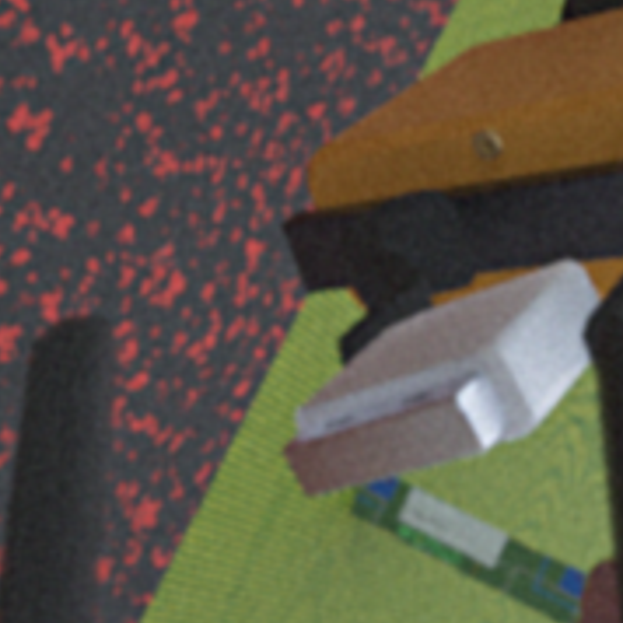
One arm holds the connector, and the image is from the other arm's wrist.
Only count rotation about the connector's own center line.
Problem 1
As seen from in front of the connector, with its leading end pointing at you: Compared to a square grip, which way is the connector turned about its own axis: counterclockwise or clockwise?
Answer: Counterclockwise
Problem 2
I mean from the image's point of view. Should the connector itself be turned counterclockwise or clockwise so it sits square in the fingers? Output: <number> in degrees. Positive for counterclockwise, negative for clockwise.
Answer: -12
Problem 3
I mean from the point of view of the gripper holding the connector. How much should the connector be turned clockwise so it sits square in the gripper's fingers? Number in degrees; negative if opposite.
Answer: -12
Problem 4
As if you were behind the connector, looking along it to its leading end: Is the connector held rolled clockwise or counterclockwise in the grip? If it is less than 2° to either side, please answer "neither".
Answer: Clockwise
